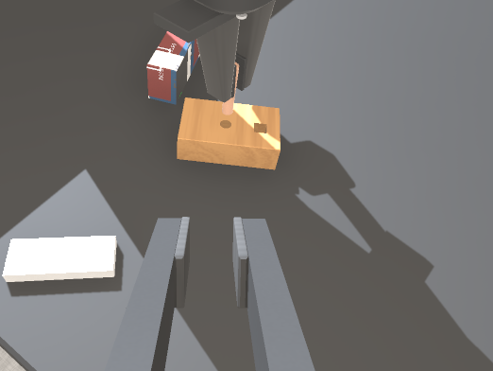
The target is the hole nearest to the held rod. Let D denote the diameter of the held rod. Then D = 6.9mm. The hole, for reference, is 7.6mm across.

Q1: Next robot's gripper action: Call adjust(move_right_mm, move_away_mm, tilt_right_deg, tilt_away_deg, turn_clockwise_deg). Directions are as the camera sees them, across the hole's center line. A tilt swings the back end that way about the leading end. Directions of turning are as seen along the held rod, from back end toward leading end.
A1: adjust(0.1, 0.0, 0, 0, 0)
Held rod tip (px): x=227, y=112
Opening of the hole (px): x=225, y=124
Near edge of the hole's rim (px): x=225, y=128
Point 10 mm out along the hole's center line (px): x=227, y=113
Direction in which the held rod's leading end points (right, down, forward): [-0.09, 0.65, 0.76]
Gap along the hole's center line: 10.9 mm
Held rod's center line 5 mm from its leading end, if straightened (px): x=227, y=106
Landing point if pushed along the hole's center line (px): x=225, y=124
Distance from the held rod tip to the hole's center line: 0.1 mm
